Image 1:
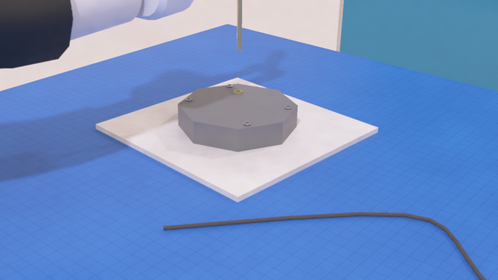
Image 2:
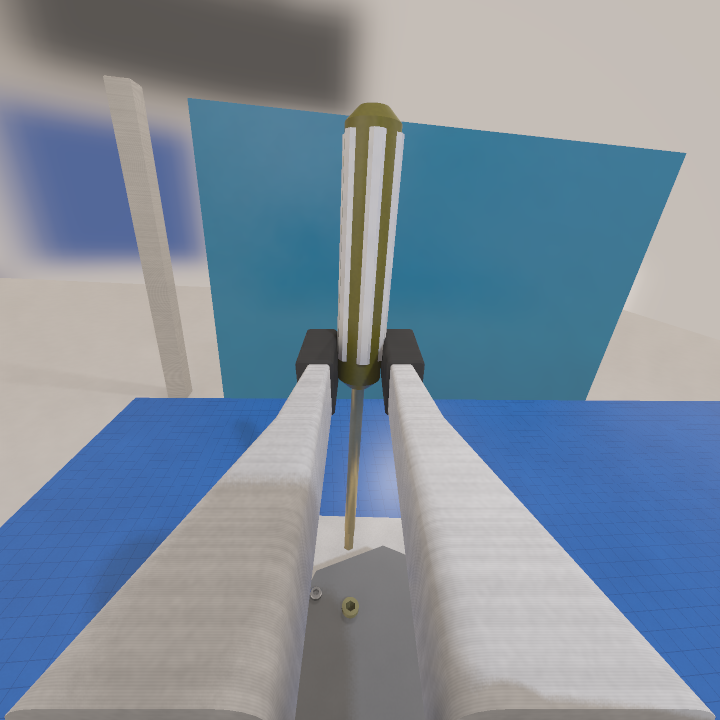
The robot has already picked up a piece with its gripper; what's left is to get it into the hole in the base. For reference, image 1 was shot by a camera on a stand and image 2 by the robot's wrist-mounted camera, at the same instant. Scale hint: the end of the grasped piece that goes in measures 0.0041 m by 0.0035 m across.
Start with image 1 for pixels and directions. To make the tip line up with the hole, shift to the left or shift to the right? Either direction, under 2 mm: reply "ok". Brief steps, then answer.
Tip at (239, 50), hole at (238, 91)
Gap along the axis ≈ 34.2 mm
Pushed straight in, it lands at (238, 89)
Its miss has a component of 0.5 px to the right
Scale that way ≈ 1.2 px/mm
Offset = 0.5 / 1.2 = 0.4 mm
Final answer: ok
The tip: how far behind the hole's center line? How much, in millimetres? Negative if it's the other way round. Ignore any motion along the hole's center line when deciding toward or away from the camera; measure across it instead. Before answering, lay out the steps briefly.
Image 1: tip at (239, 50), hole at (238, 91)
Image 2: tip at (348, 546), hole at (350, 605)
Let g be the gap along the axis, d the offset away from image 1's camera, and s the offset to the right in image 1
s ≈ 0.4 mm
In image 1 it looks 33.4 mm out along the axis: 0.93 g + 0.36 d = 33.4
In image 2 it looks -3.0 mm across the axis (right is positive): -0.77 d + 0.64 s = -3.0
Solving: g = 34.3 mm, d = 4.2 mm
Final answer: 4.2
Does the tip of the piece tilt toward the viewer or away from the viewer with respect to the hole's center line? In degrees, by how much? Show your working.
If it were straight, the piece would be seen about 72° from end-on
It's seen about 73° from end-on
Its upper end leans 73 - 72 = 1° away from the viewer, so its tip points toward the viewer
Final answer: Toward, 1°
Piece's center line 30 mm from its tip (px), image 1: (239, 13)
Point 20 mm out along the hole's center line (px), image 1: (238, 68)
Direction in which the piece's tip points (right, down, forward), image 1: [-0.01, 0.91, 0.42]
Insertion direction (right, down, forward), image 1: [-0.02, 0.90, 0.43]
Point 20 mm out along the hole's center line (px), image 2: (353, 577)
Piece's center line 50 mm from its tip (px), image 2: (354, 448)
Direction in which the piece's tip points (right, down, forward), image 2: [-0.05, 0.91, 0.41]
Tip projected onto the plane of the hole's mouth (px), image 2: (344, 597)
